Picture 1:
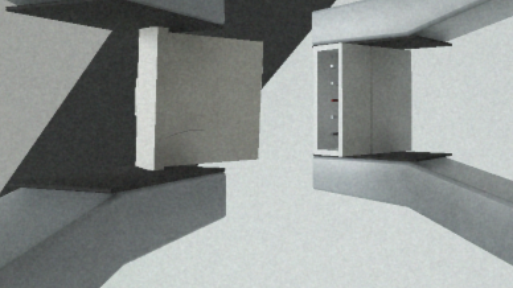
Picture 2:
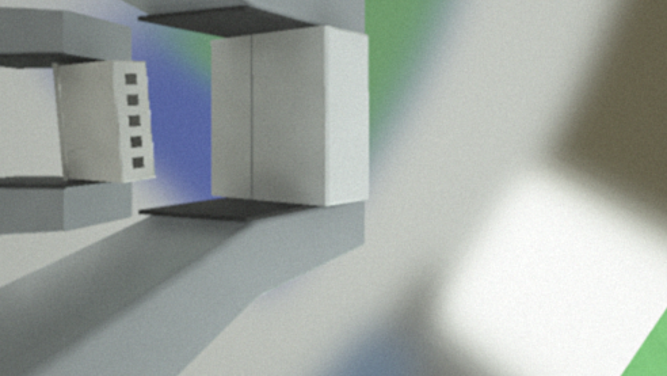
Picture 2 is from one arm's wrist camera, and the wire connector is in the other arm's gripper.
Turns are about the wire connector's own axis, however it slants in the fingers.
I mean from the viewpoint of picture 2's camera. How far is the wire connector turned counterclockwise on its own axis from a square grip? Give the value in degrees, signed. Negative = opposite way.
5
